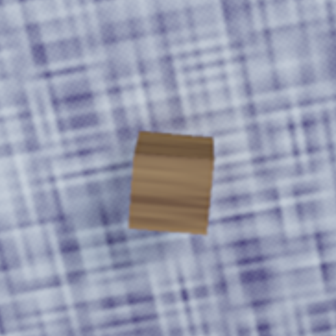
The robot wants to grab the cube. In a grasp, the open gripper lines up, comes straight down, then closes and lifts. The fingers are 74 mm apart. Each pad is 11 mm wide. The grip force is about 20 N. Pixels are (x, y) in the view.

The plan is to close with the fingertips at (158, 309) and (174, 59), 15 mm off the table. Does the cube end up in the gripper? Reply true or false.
true
